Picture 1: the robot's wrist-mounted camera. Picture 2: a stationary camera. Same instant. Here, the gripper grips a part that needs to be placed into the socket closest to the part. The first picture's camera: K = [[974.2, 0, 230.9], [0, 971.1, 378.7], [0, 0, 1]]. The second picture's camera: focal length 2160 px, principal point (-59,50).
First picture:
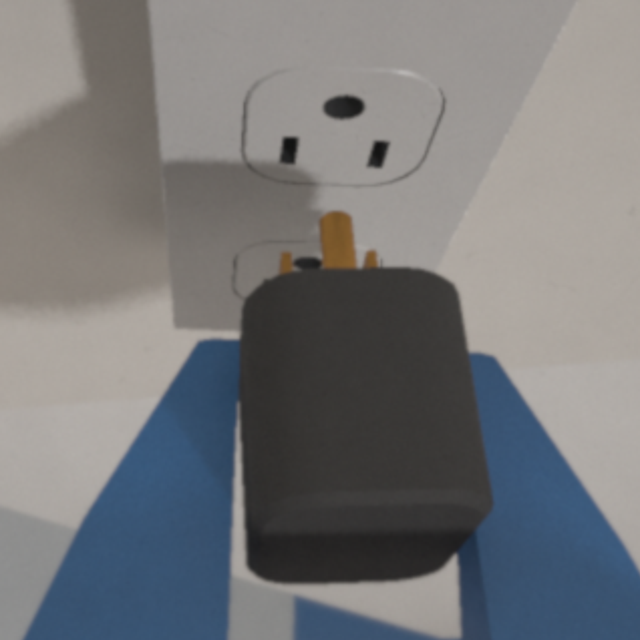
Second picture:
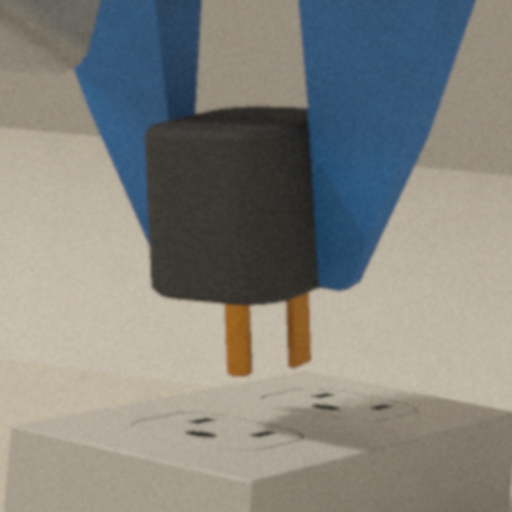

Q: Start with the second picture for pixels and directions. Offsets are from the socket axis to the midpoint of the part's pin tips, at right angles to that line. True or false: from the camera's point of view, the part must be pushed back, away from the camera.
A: False
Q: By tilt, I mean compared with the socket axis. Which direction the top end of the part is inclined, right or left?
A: It is inclined to the left.
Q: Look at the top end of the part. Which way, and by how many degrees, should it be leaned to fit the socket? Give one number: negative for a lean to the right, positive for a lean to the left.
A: -7.1°
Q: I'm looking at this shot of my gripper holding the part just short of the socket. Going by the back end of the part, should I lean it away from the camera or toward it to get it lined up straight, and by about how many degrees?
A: Away from the camera, 4.4°
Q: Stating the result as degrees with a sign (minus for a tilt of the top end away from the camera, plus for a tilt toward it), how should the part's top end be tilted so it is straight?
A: -4.4°
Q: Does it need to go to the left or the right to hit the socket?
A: left
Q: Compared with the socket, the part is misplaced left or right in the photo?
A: Right
